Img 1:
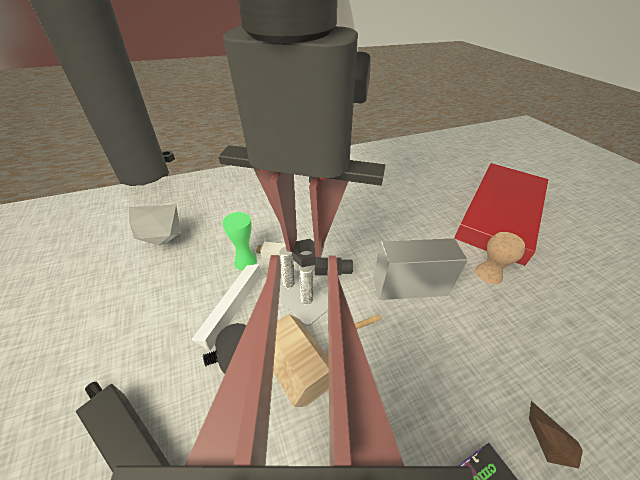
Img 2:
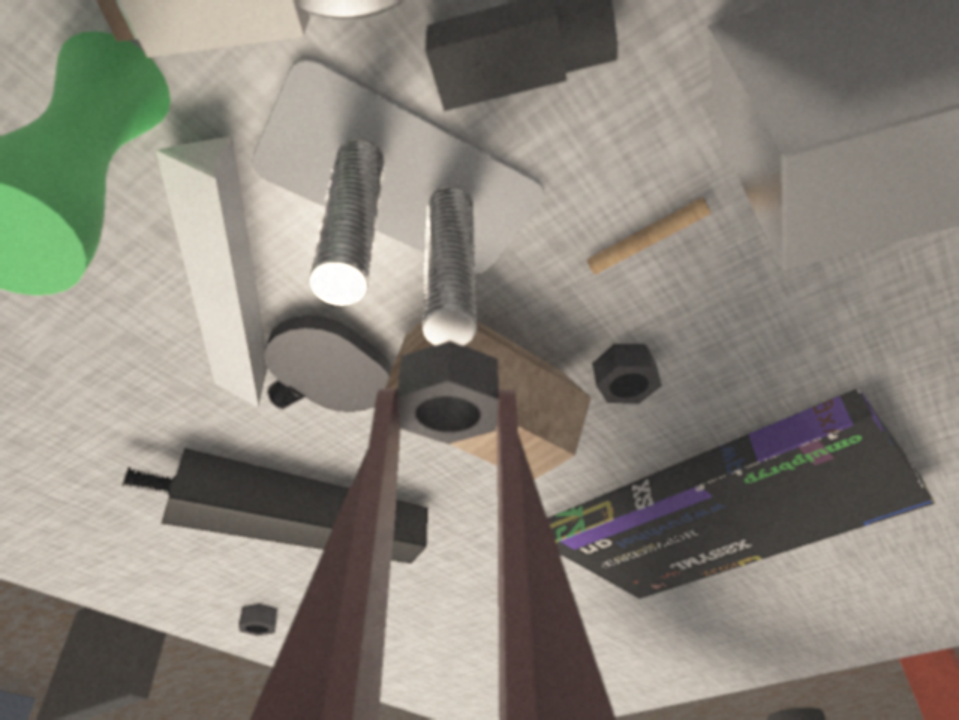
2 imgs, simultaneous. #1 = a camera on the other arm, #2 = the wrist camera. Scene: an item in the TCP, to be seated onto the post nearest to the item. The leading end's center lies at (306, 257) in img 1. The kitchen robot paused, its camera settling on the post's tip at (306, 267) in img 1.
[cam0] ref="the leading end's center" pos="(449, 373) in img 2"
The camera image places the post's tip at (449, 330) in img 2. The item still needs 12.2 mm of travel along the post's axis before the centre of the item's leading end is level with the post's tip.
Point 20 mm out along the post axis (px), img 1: (306, 250)
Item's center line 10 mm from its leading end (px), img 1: (305, 248)
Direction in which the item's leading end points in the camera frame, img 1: [0.02, 0.69, 0.73]
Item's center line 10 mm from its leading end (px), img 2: (448, 414)
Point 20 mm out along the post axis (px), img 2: (448, 403)
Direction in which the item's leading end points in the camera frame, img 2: [0.00, -0.78, 0.62]
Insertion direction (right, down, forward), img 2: [-0.03, -0.74, 0.67]
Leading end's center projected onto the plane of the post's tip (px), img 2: (450, 330)
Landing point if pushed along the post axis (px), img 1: (306, 267)
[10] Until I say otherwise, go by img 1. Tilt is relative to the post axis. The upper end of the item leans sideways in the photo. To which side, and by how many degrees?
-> Left, 2°
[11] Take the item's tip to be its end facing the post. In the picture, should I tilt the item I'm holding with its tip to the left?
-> Yes
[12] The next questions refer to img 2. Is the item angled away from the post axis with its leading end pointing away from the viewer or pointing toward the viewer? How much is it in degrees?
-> 4 degrees toward
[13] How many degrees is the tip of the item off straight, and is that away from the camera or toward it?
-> 4°, toward the camera
